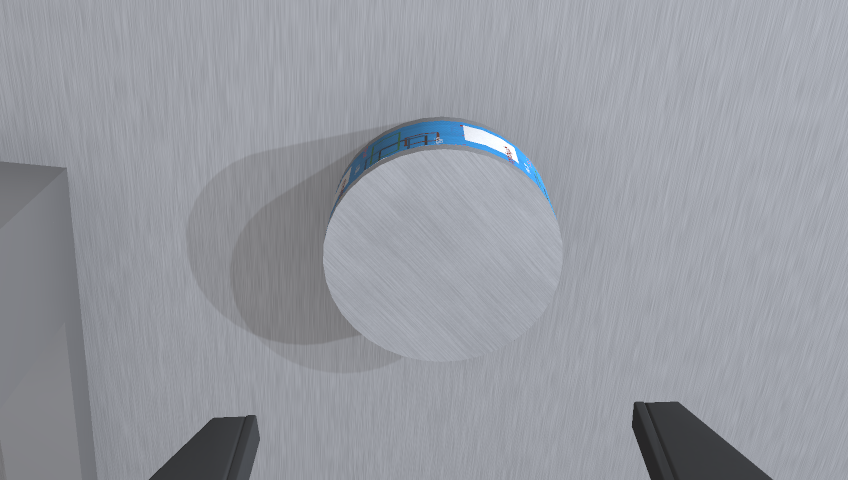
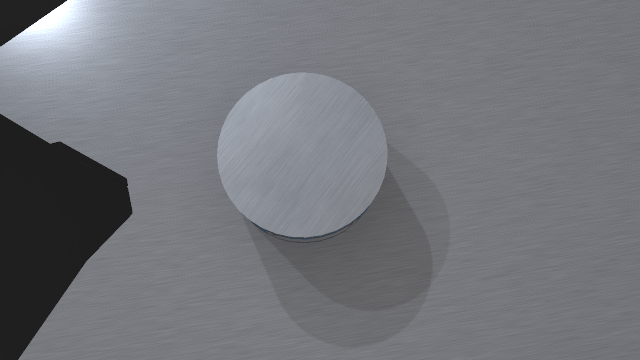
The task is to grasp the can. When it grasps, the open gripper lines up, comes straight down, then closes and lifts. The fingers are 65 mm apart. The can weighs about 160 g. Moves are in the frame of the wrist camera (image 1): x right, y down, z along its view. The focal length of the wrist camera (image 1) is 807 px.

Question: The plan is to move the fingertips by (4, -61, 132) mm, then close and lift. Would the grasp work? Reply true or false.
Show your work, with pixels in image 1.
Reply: Open fingertips: (351, 156) and (544, 149)
Their height above the table: 31 mm
Way in: clear.
The fingers overlap it by 4 mm from their tips.
They only catch its edge, so the first finger pushes it aside.
Answer: false

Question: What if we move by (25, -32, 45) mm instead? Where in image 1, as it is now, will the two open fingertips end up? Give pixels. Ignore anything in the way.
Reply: (407, 242) and (691, 231)

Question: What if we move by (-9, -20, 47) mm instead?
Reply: (262, 294) and (542, 284)

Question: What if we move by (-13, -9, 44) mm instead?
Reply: (243, 343) and (527, 332)

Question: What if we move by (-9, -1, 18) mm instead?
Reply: (231, 400) and (563, 389)

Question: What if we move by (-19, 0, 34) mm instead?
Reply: (203, 389) and (503, 379)

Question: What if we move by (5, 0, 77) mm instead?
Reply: (337, 360) and (577, 352)
